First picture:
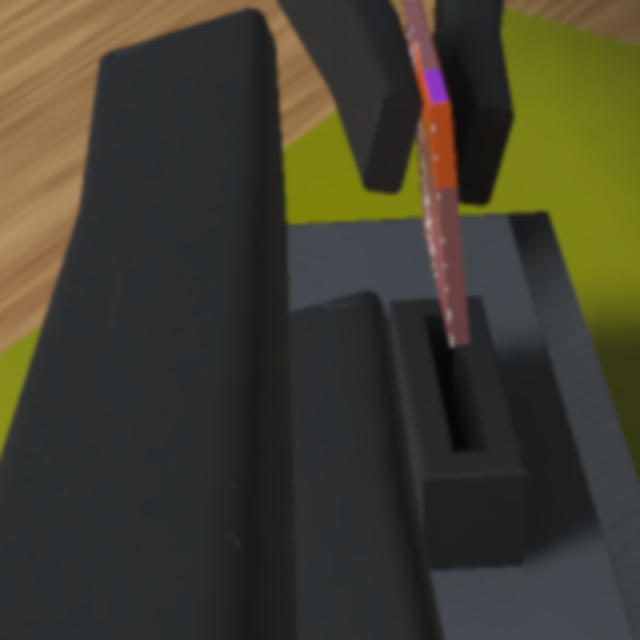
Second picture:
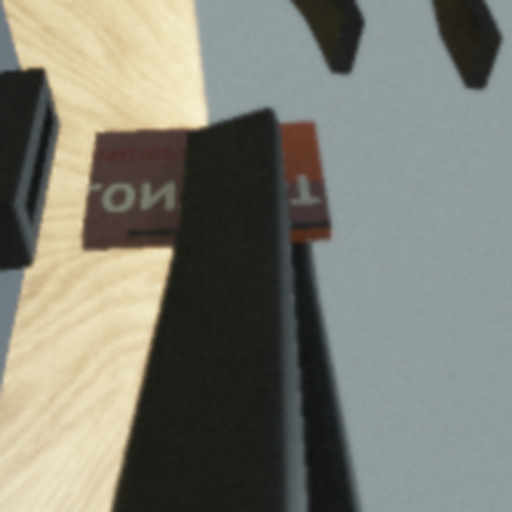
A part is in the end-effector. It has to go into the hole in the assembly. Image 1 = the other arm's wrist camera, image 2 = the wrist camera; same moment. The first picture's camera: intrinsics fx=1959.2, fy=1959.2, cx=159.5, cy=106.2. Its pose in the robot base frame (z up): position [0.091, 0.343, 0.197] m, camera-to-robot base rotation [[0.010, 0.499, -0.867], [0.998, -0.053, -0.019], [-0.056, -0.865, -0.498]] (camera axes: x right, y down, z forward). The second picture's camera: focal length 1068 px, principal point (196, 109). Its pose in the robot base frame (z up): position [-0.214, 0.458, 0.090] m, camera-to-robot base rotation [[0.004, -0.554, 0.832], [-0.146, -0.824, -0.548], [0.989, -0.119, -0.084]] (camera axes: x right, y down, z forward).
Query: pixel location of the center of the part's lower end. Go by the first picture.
(445, 284)
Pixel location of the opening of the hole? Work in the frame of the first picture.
(453, 379)
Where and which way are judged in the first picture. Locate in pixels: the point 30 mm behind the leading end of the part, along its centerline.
(426, 64)
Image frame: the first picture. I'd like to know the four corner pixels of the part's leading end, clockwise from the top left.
(424, 229), (441, 227), (469, 345), (451, 347)
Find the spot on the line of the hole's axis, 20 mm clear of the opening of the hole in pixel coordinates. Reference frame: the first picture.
(457, 236)
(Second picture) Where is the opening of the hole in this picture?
(40, 159)
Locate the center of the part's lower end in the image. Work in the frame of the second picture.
(89, 187)
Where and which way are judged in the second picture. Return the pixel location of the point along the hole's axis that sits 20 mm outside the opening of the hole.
(177, 143)
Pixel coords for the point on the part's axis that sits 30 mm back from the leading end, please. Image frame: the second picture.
(308, 177)
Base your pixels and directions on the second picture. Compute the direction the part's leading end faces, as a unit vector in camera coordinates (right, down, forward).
[-1.00, 0.05, 0.03]
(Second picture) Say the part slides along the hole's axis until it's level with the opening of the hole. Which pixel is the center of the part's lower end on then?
(33, 194)
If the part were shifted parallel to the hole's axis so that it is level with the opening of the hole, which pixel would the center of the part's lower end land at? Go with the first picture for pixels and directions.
(444, 338)
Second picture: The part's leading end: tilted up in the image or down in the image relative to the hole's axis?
up
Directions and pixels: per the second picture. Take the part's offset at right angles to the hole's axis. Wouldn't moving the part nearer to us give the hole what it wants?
No
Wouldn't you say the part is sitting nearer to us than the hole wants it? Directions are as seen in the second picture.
Yes
